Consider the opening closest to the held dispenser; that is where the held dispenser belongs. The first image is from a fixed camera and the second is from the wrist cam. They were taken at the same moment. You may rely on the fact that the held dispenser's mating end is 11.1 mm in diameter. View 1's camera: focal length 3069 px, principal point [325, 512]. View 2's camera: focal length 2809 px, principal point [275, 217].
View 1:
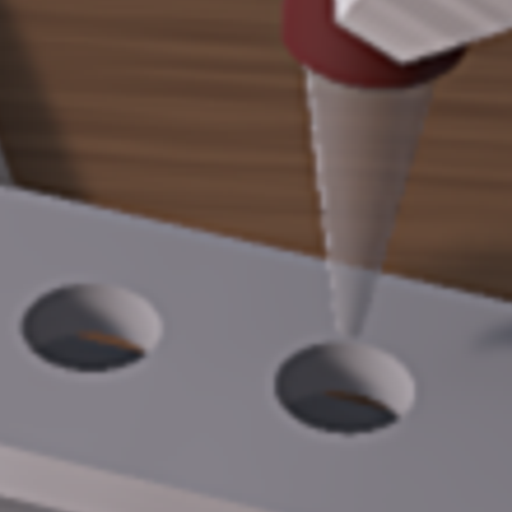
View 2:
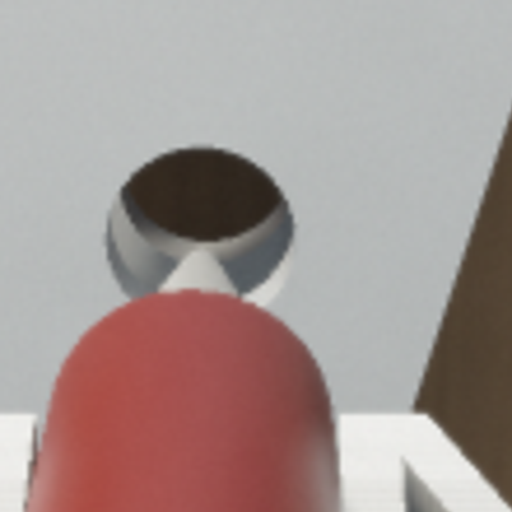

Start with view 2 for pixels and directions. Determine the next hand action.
It's lined up and straight, so push it straight in.
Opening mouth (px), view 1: [344, 387]
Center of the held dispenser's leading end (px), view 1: [349, 328]
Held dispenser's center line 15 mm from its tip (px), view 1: [361, 185]
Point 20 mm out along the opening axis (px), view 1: [359, 200]
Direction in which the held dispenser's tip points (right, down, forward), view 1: [-0.06, 0.73, 0.68]
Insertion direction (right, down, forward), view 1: [-0.06, 0.73, 0.68]
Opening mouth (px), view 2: [200, 239]
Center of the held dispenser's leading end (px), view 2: [200, 267]
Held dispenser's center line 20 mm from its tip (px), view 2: [194, 368]
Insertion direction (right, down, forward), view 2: [0.00, -0.26, 0.97]
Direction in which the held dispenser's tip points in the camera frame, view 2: [-0.01, -0.26, 0.97]
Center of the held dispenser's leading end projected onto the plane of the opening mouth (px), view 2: [202, 239]
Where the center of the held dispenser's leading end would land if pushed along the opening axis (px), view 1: [344, 386]
